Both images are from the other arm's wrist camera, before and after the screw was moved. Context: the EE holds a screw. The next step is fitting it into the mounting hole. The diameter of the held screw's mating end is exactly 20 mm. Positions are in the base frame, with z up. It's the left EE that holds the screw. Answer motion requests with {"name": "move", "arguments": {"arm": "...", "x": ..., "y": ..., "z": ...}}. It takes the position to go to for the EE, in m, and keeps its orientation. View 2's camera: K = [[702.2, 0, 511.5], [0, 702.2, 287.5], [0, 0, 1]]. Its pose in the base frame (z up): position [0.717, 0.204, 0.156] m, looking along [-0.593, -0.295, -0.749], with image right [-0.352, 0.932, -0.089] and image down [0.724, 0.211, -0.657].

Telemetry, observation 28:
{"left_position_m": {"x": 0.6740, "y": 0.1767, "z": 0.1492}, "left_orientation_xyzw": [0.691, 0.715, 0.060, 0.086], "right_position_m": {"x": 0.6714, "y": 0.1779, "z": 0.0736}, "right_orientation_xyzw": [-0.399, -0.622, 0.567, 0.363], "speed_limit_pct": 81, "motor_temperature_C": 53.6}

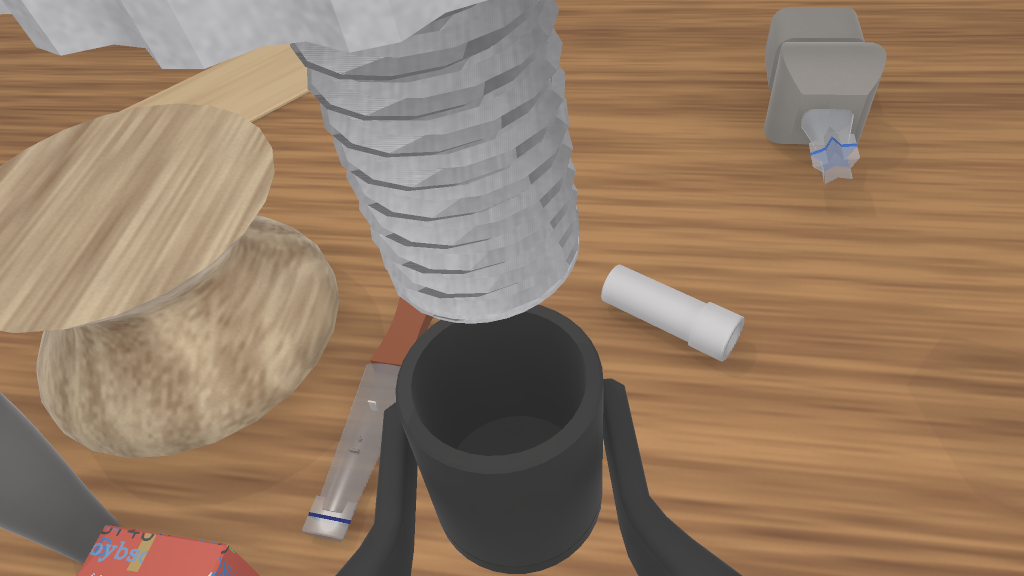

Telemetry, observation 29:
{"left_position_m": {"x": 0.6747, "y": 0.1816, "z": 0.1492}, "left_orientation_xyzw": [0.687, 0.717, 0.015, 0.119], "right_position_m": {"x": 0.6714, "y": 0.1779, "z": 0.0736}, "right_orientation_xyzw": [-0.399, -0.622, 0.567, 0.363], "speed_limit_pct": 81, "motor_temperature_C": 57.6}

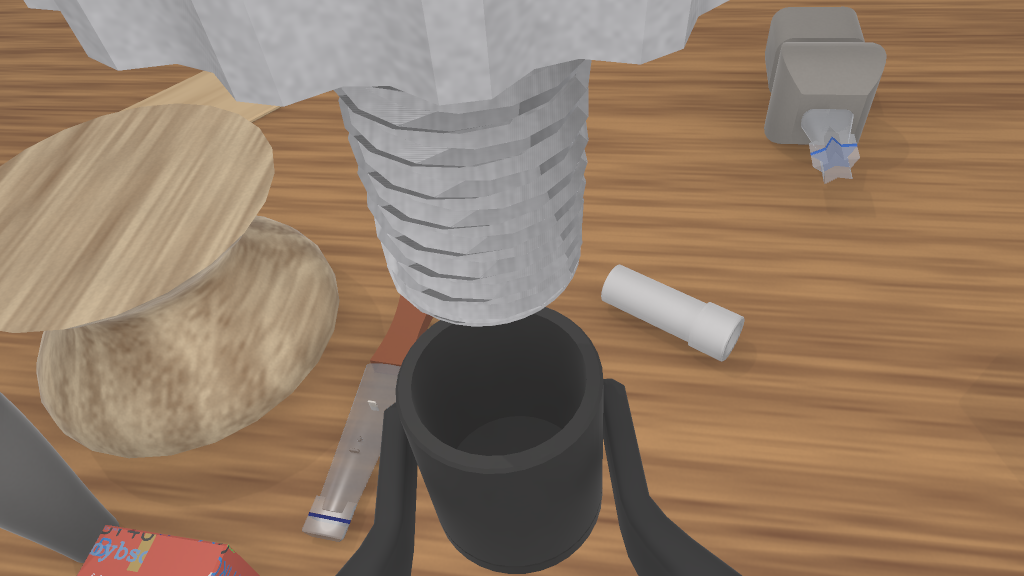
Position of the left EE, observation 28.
{"x": 0.6740, "y": 0.1767, "z": 0.1492}
